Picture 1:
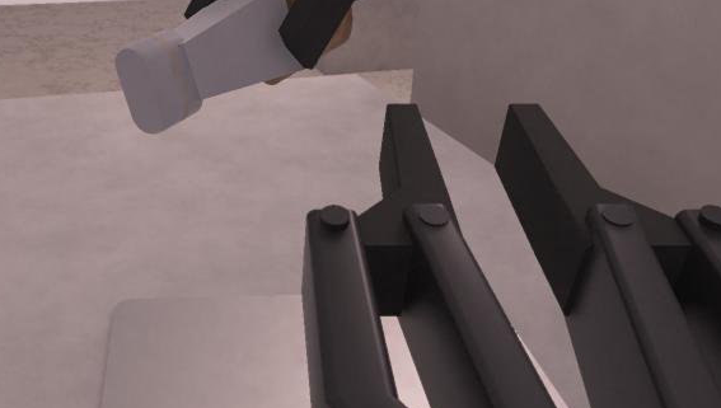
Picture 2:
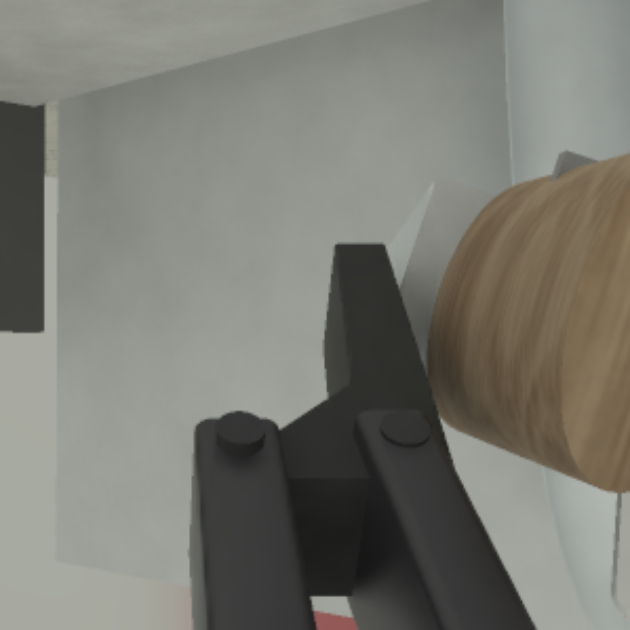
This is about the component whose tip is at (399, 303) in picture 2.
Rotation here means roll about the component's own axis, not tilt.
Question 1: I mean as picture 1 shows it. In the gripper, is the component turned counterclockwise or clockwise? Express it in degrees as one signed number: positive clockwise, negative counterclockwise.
-19

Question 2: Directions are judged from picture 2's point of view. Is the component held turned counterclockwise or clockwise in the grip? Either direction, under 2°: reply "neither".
clockwise

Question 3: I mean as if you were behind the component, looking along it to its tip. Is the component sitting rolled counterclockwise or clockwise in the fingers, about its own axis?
clockwise
